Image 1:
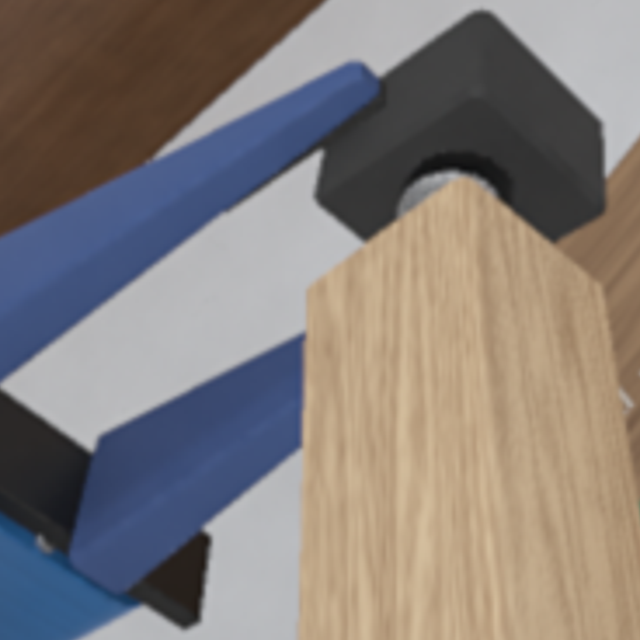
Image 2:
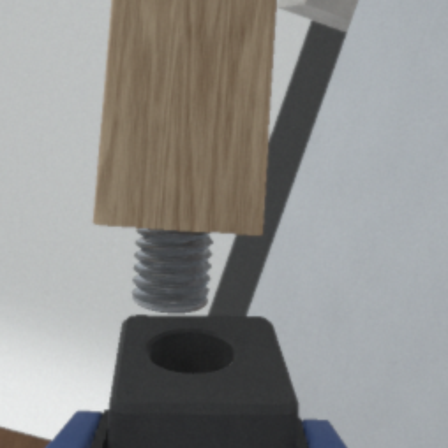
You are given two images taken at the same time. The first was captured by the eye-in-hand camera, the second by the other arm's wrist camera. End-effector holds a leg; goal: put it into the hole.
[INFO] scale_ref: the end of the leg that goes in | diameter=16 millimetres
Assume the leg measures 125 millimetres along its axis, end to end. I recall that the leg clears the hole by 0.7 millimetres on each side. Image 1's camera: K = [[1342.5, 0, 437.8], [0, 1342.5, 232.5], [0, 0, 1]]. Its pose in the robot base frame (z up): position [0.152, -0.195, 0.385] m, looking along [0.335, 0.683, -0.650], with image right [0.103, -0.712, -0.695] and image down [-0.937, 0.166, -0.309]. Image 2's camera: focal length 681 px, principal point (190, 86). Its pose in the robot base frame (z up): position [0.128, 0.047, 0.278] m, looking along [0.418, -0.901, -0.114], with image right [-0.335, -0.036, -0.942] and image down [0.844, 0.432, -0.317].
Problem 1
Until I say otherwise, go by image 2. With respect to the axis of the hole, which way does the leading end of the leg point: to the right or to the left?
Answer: Left
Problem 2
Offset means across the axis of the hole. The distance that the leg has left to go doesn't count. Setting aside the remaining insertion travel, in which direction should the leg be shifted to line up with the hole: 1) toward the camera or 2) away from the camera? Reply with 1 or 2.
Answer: 1
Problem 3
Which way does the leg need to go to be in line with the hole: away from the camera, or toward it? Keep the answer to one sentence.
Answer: It needs to go toward the camera.
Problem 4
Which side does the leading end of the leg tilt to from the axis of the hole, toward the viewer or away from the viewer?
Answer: Toward
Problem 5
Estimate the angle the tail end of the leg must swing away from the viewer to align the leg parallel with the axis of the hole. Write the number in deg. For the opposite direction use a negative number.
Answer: -5
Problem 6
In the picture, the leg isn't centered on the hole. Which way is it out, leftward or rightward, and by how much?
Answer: Leftward, 5 mm
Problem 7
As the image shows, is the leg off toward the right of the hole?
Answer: No
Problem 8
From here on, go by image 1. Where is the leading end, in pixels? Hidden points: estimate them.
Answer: (449, 209)
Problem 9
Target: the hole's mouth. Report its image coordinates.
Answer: (460, 195)
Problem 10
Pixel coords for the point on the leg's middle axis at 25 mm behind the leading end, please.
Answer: (458, 328)
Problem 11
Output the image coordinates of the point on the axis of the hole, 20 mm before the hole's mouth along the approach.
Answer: (453, 284)
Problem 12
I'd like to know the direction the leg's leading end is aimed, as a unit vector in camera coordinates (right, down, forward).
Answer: [-0.04, -0.67, 0.74]
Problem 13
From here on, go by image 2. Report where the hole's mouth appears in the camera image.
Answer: (191, 349)
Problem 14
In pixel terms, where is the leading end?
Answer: (169, 301)
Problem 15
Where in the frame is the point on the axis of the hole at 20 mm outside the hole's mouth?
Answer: (194, 253)
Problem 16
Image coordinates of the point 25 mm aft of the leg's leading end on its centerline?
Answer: (178, 178)
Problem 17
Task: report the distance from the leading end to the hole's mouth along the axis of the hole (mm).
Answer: 9
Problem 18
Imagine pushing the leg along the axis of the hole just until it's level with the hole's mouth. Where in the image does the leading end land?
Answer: (169, 343)
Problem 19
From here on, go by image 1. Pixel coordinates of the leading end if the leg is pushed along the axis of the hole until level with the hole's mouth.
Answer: (452, 171)
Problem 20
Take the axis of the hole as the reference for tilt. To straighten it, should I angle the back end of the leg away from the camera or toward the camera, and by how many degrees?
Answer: Away from the camera, 2 degrees
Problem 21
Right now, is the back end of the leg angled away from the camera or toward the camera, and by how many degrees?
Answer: Toward the camera, 2 degrees
